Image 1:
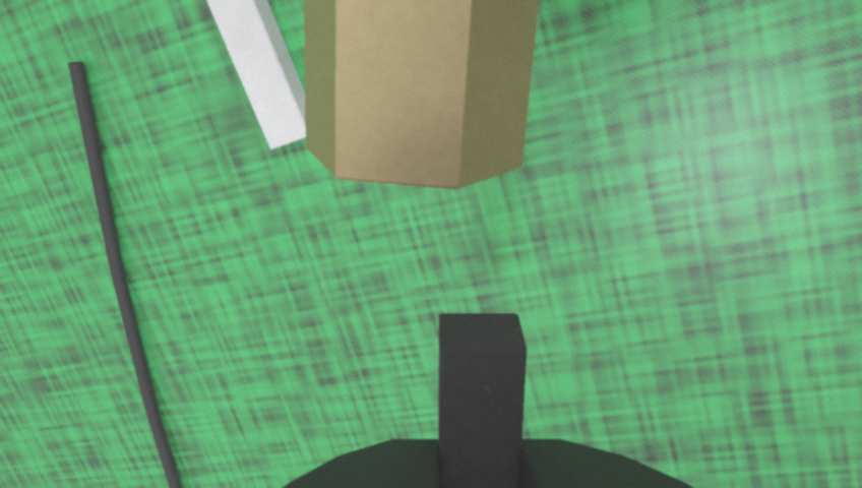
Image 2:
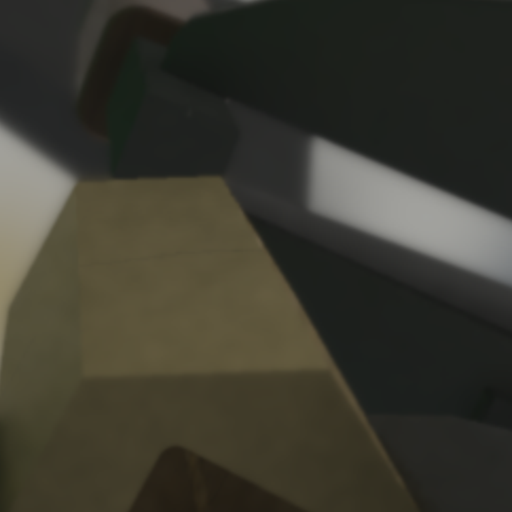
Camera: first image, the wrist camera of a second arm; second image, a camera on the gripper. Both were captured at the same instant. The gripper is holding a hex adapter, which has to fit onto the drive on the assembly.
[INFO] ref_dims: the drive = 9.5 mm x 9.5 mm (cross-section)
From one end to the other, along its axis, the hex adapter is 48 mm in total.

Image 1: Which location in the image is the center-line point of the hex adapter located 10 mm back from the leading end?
(416, 60)
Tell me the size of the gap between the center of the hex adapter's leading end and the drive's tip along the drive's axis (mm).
19.9
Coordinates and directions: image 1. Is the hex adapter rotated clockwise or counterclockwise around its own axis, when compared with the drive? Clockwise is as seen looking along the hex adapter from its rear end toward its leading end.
clockwise
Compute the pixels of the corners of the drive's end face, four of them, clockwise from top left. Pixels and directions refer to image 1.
(438, 312), (518, 312), (528, 352), (439, 352)
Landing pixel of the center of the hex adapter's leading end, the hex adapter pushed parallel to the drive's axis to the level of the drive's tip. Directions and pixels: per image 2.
(142, 232)
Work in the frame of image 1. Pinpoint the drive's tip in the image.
(480, 331)
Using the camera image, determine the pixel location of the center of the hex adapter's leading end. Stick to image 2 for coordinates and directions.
(151, 301)
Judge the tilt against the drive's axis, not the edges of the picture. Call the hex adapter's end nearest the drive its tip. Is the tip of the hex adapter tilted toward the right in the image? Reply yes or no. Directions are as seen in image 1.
no
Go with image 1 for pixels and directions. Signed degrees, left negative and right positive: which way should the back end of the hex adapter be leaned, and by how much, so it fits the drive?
-3.1°
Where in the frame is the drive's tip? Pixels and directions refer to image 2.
(176, 158)
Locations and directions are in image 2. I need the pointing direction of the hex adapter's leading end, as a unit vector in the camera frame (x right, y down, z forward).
[-0.01, -0.09, 1.00]
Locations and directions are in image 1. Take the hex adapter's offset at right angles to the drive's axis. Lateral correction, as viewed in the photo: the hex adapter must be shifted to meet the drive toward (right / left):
Right
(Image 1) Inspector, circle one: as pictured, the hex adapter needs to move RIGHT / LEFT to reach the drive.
Right
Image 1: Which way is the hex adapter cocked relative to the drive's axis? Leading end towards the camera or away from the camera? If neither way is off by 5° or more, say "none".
none
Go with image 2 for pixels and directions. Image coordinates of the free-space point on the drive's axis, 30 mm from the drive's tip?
(200, 252)
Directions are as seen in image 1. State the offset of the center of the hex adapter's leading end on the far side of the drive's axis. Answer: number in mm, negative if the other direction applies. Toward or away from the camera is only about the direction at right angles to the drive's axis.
0.1
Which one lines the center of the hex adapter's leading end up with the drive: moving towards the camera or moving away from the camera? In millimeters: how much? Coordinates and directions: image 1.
0.1 mm towards
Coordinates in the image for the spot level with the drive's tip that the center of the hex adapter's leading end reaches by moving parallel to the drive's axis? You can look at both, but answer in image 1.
(413, 330)
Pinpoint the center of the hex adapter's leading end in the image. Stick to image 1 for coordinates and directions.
(412, 159)
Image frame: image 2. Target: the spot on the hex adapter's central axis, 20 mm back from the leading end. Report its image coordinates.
(169, 384)
